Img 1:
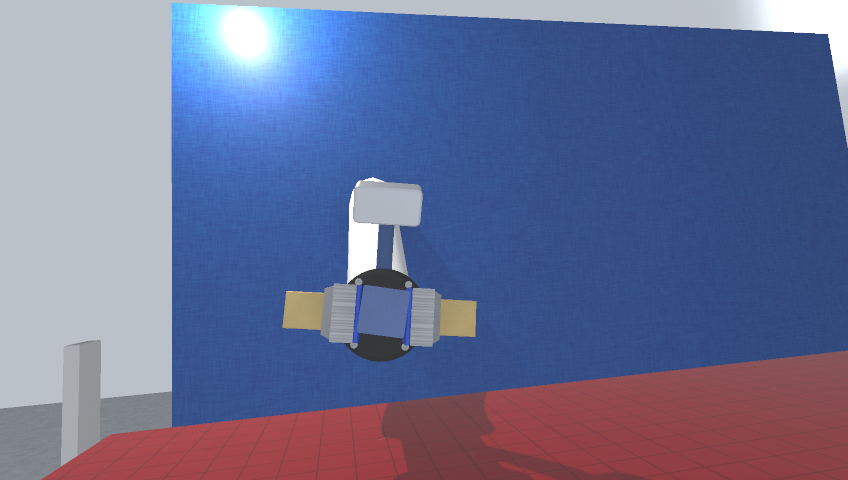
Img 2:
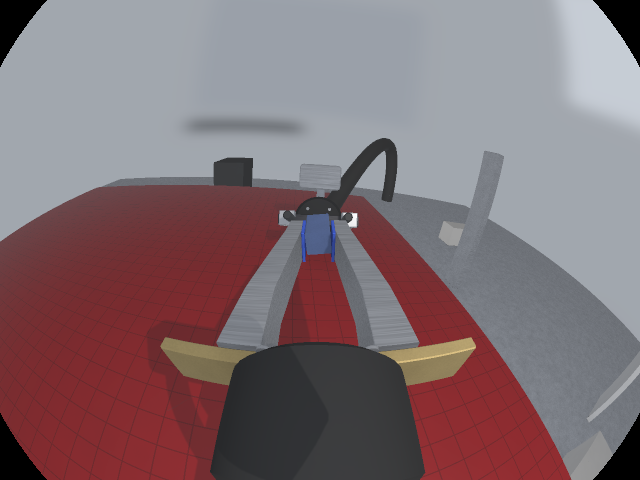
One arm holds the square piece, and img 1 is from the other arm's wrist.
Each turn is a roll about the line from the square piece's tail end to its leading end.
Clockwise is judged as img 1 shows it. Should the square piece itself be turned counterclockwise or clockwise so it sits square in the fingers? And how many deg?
Counterclockwise, 5°
